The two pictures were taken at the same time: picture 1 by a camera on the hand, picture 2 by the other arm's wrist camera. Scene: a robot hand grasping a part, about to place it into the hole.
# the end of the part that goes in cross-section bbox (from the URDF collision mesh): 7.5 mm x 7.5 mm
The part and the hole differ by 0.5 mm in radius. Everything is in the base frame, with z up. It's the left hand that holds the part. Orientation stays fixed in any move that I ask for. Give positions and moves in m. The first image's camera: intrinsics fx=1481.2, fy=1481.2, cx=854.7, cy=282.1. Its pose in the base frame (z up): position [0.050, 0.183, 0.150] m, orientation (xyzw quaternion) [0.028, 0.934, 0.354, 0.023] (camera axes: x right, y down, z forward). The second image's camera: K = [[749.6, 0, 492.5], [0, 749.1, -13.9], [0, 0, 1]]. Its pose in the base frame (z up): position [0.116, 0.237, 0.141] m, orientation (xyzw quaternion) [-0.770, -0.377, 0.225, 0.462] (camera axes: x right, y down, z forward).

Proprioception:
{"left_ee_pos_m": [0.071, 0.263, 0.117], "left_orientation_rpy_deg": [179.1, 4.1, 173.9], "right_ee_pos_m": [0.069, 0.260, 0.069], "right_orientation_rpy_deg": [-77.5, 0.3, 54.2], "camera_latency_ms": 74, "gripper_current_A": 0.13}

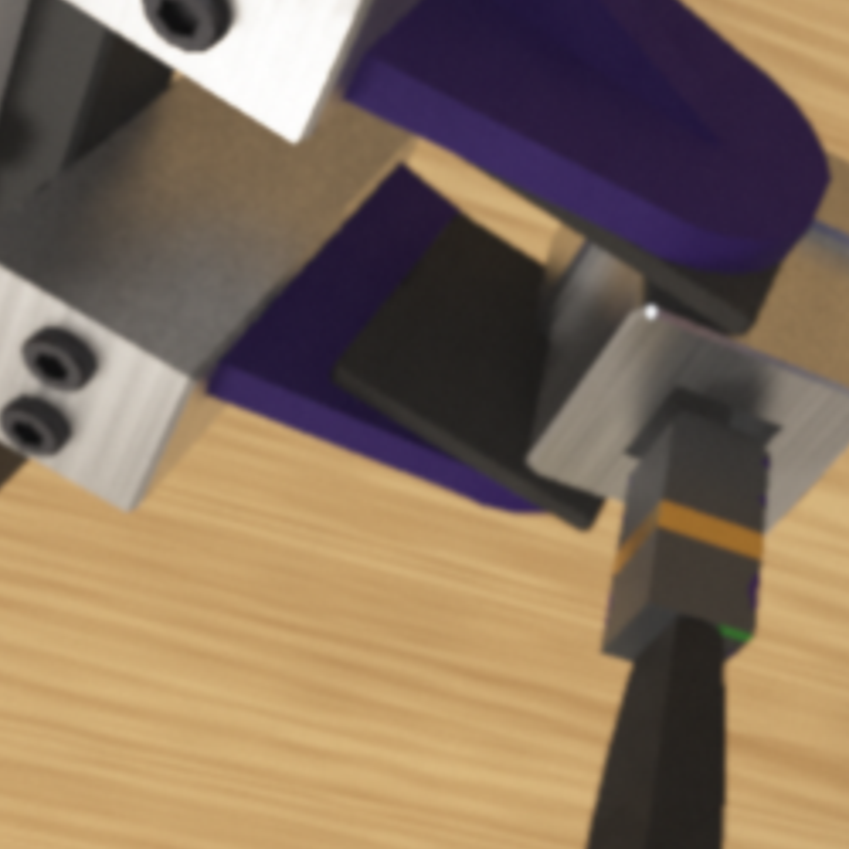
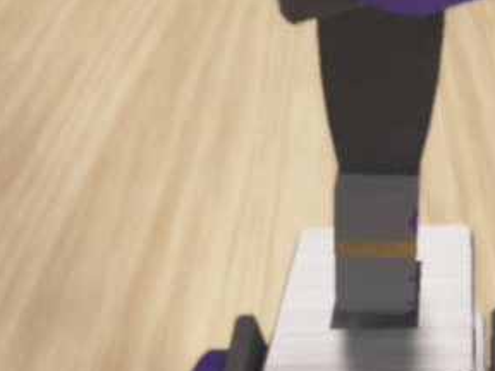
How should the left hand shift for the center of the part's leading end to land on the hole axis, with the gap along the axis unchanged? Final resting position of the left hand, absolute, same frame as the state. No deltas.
[0.071, 0.263, 0.117]
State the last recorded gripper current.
0.13 A
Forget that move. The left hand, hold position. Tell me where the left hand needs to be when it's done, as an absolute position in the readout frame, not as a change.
[0.071, 0.263, 0.117]
